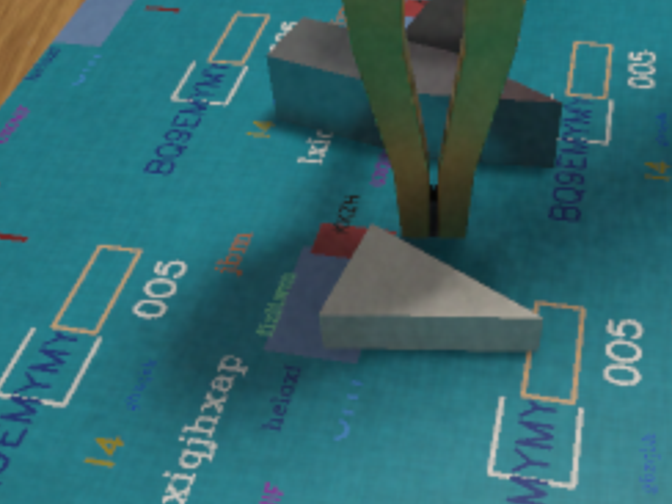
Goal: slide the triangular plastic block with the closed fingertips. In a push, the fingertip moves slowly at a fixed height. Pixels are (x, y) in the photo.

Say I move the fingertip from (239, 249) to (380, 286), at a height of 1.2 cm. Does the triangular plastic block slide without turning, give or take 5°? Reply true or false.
true
